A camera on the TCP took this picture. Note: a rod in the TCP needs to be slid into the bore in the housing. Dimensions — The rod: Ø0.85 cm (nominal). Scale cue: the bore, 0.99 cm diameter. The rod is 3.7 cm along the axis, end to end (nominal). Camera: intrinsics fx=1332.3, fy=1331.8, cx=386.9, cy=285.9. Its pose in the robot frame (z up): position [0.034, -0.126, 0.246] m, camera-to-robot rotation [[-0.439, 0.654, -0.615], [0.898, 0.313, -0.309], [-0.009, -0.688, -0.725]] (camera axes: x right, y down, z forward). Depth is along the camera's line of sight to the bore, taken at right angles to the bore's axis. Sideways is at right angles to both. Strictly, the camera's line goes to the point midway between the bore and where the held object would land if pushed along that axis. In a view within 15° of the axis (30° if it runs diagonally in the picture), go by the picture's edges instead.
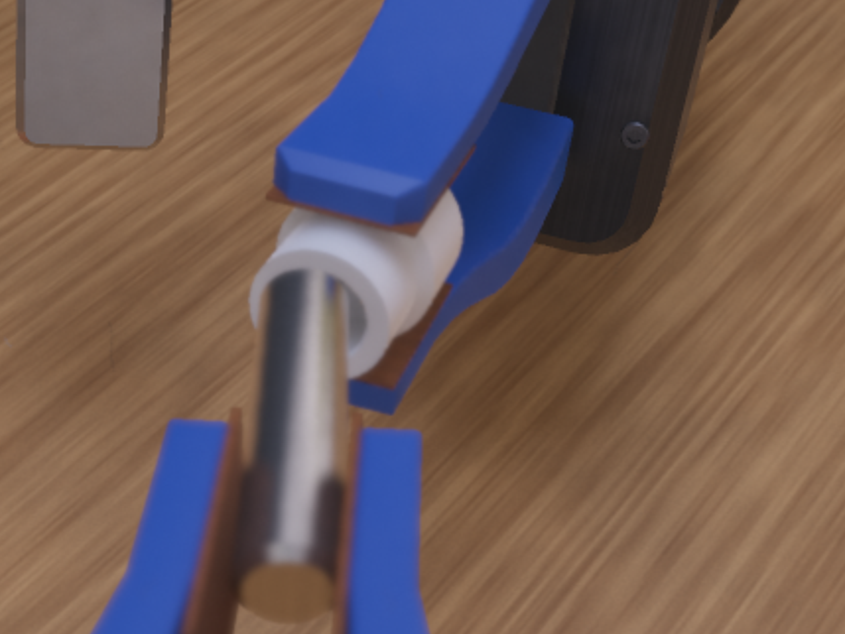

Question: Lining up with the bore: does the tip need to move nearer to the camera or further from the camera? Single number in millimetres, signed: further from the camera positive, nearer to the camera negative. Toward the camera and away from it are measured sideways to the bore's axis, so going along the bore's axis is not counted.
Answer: 3.9
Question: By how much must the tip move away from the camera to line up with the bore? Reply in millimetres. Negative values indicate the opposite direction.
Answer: 3.9
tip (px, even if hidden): [304, 299]
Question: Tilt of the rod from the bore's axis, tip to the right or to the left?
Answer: left
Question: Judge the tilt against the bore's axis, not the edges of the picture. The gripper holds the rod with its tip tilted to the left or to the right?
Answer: The tip is tilted to the left.
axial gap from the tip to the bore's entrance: 4.5 mm
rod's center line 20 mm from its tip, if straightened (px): [218, 411]
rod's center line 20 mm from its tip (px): [296, 439]
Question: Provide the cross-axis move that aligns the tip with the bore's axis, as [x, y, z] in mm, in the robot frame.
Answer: [1.3, 0.2, -4.2]
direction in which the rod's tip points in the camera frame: [-0.02, -0.58, 0.82]
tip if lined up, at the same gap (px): [302, 338]
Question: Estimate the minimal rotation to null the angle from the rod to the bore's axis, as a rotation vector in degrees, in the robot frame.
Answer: [6, -4, -18]
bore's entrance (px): [318, 316]
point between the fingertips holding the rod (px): [297, 488]
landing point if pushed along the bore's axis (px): [320, 278]
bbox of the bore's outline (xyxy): [272, 272, 364, 358]
